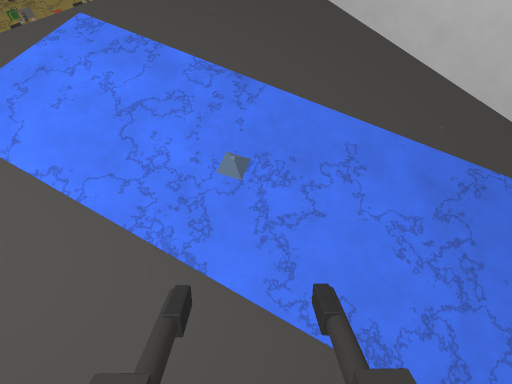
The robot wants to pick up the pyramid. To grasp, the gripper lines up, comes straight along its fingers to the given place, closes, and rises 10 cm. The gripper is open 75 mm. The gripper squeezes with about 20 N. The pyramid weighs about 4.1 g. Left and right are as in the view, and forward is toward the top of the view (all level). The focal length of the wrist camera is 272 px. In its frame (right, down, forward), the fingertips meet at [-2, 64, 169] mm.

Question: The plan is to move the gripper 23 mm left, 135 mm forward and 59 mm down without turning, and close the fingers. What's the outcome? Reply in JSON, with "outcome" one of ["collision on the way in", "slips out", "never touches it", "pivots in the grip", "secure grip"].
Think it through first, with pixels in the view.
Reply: Open fingertips: [194, 162] and [266, 162]
Their height above the table: 8 mm
Way in: clear.
The fingers overlap it by 5 mm from their tips.
They meet a corner or a slope.
That's too steep for friction to hold.
Answer: {"outcome": "slips out"}
